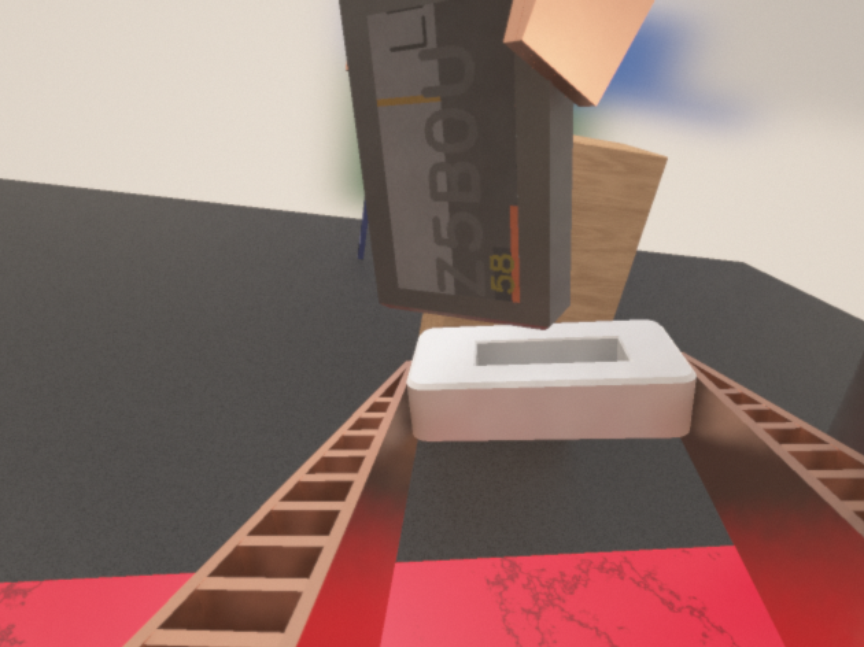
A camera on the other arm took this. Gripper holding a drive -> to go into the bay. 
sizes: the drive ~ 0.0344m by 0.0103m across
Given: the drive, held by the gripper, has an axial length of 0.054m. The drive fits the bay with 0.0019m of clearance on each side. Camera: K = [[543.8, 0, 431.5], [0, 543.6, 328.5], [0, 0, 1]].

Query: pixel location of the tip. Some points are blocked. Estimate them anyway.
(470, 310)
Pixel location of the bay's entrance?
(548, 350)
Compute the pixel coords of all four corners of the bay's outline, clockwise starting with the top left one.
(476, 341), (618, 336), (630, 360), (475, 365)
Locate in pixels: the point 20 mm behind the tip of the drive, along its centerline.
(463, 202)
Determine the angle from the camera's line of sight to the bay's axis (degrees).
64 degrees
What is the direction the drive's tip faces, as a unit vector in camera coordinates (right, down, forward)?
[0.09, 0.91, 0.40]
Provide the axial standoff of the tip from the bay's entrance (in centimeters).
2.68 cm
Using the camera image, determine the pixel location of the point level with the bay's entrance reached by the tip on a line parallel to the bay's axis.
(478, 431)
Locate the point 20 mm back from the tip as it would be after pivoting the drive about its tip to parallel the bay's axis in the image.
(463, 202)
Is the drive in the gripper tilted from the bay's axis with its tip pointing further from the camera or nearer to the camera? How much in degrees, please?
0 degrees
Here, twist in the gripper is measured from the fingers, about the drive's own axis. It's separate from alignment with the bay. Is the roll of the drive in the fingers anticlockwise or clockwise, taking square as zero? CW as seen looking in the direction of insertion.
Anticlockwise
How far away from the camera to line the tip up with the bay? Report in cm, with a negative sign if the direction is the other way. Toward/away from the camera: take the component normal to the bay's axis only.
+3.71
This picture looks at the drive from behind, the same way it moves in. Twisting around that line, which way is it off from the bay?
Clockwise.
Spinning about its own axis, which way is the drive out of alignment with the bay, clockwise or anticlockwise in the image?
It's out clockwise.
